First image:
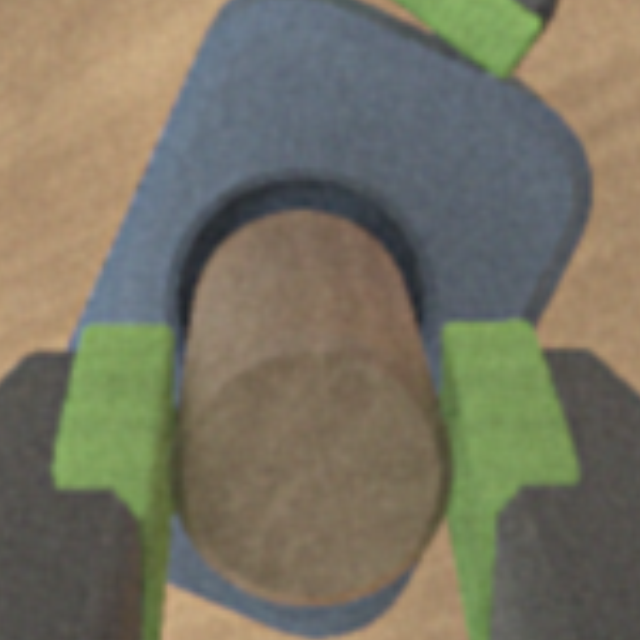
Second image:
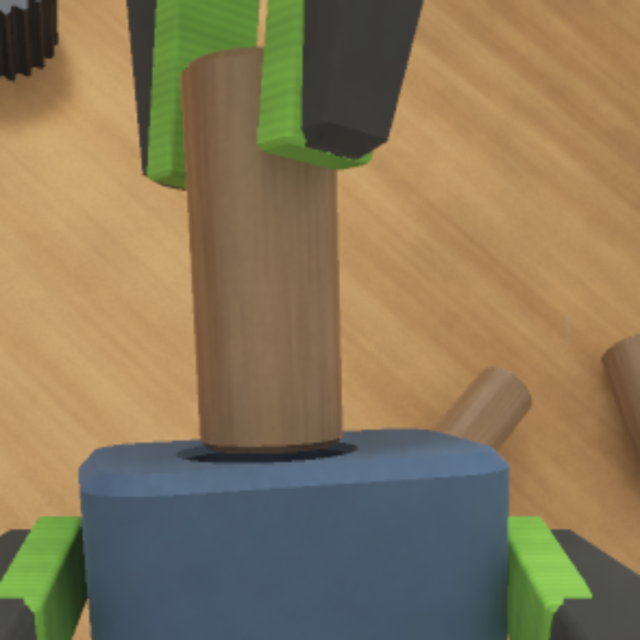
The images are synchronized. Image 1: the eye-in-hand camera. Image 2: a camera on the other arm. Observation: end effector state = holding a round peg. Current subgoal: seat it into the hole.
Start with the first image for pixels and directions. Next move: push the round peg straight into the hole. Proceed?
Yes. It's lined up and straight, so slide it straight in.
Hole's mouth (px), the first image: [300, 304]
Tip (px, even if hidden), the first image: [300, 315]
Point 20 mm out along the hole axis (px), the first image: [305, 375]
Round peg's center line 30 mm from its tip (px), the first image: [308, 433]
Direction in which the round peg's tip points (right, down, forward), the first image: [0.01, -0.25, 0.97]
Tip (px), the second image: [271, 445]
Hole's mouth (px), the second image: [266, 450]
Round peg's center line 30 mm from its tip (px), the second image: [260, 150]
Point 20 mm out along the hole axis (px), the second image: [259, 257]
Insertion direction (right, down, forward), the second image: [0.04, 0.98, 0.22]
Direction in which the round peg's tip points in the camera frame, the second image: [0.04, 0.98, 0.22]
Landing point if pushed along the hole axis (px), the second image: [271, 449]
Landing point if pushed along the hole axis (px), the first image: [300, 313]
